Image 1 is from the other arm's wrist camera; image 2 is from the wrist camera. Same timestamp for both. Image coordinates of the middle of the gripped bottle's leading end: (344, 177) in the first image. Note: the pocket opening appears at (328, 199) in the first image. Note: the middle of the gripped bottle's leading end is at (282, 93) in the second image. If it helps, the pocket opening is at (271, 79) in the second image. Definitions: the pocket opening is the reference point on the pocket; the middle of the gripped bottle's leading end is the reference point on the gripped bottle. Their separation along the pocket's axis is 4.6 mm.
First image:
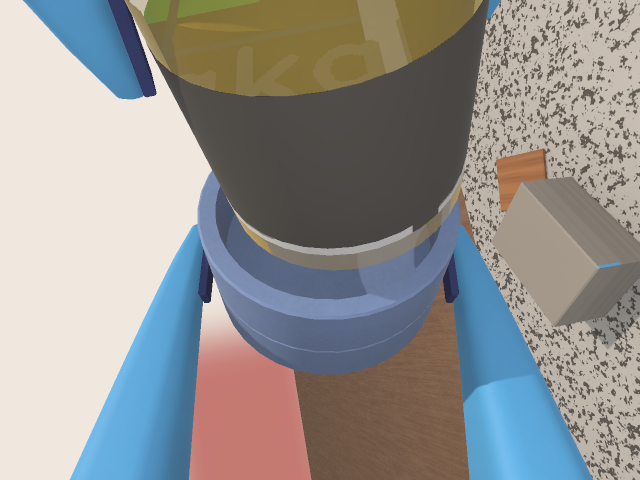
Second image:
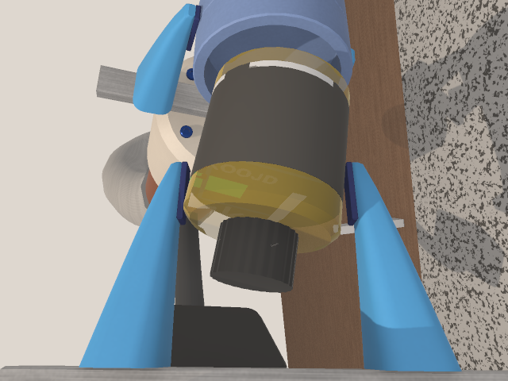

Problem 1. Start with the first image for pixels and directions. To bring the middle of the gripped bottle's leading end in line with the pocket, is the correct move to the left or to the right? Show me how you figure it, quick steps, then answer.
Leading end at (344, 177), pocket at (328, 199)
Gap along the axis ≈ 4.6 mm
Pushed straight in, it lands at (343, 195)
Its miss has a component of 15.0 px to the right
Scale that way ≈ 5.79 px/mm
Offset = 15.0 / 5.79 = 2.6 mm
=> left

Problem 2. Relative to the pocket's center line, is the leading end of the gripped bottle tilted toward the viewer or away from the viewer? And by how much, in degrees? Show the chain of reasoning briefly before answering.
If it were straight, the gripped bottle would be seen about 43° from end-on
It's seen about 41° from end-on
Its back end leans 43 - 41 = 2° toward the viewer, so its leading end points away from the viewer
=> away, 2 degrees

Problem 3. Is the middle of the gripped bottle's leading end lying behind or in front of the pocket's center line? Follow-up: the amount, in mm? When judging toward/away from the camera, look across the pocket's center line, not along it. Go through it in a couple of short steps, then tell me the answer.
The first image: leading end at (344, 177), pocket at (328, 199)
The second image: leading end at (282, 93), pocket at (271, 79)
Let g be the gap along the axis, d the offset away from the first image's camera, and s the offset to the right in the first image
s ≈ 2.6 mm
In the first image it looks 3.7 mm out along the axis: 0.65 g + 0.76 d - 0.02 s = 3.7
In the second image it looks 3.6 mm out along the axis: 0.76 g - 0.59 d + 0.27 s = 3.6
Solving: g = 4.6 mm, d = 1.0 mm
=> behind, 1.0 mm
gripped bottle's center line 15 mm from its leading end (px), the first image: (332, 107)
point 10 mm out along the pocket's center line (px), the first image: (328, 157)
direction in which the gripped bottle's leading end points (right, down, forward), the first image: [0.16, 0.54, 0.83]
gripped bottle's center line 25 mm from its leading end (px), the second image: (269, 170)
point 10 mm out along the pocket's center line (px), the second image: (272, 108)
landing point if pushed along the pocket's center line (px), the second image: (281, 80)
